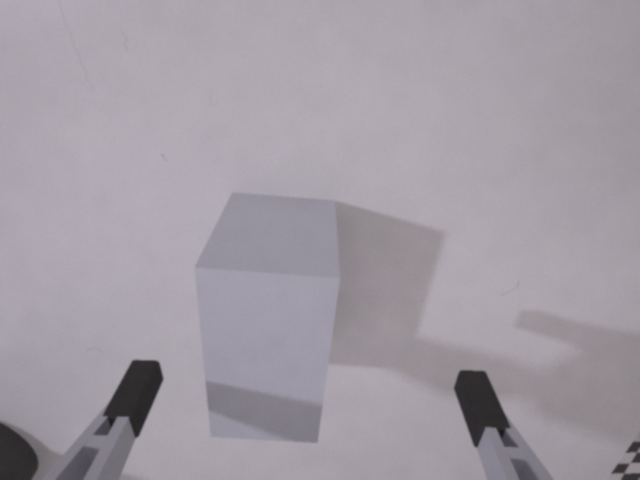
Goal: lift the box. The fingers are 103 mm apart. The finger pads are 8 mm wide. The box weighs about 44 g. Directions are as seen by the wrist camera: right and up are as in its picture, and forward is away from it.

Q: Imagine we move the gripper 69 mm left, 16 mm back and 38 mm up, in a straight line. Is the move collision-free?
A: No

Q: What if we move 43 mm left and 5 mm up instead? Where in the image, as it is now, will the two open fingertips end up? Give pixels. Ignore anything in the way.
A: (38, 357) and (333, 366)
